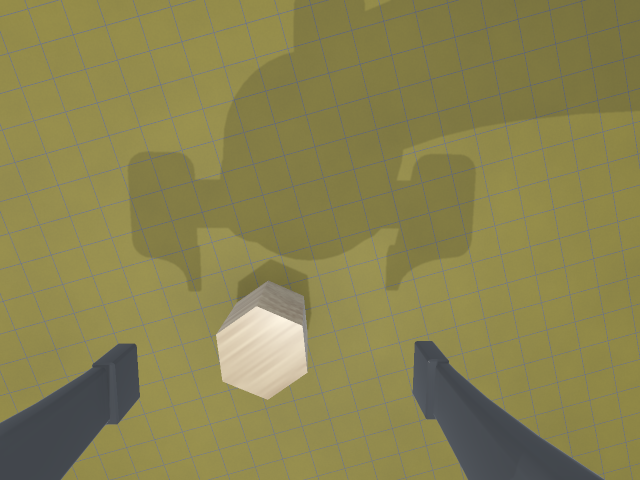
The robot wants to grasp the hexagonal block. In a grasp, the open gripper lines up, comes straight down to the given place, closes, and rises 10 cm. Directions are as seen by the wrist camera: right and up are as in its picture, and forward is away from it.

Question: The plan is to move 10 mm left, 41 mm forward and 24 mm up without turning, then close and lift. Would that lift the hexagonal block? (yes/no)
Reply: no

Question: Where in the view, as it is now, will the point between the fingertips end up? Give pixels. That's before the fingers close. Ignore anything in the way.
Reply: [265, 282]

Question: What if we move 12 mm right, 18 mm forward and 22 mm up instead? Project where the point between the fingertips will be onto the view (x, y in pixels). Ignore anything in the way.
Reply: [315, 295]

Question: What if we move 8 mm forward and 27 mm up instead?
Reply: [281, 283]

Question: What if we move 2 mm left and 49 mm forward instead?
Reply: [285, 331]

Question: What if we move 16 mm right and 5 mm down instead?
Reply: [327, 383]

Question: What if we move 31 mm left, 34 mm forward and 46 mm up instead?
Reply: [214, 230]

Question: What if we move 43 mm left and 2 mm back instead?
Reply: [143, 371]
